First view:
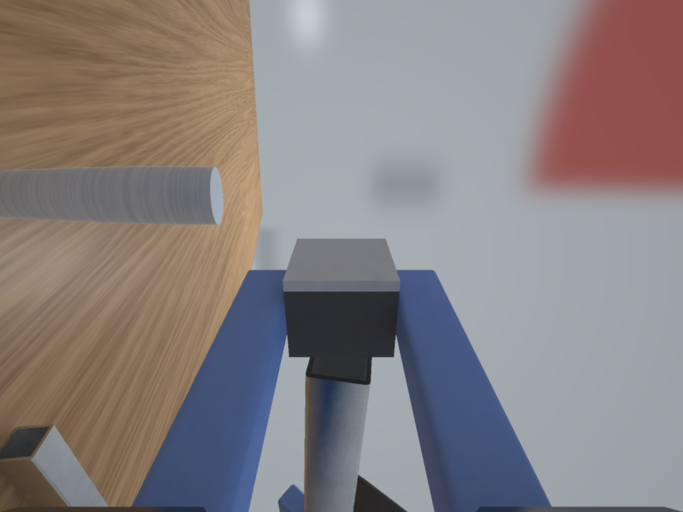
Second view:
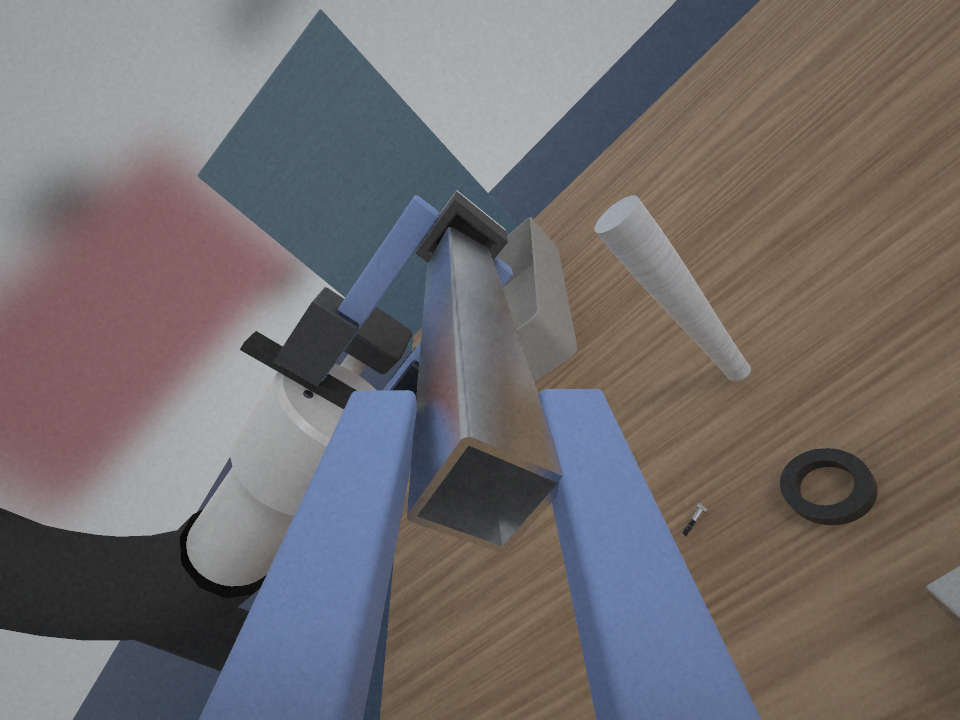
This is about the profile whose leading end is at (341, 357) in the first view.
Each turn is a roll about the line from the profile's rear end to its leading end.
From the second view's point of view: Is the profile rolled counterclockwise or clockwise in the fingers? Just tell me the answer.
clockwise
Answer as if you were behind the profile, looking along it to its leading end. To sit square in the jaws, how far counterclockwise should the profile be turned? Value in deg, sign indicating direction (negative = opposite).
+31
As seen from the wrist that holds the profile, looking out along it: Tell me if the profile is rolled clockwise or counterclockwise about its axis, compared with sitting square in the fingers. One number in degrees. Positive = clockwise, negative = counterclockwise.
+31
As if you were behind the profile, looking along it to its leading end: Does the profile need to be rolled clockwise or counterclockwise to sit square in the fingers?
counterclockwise
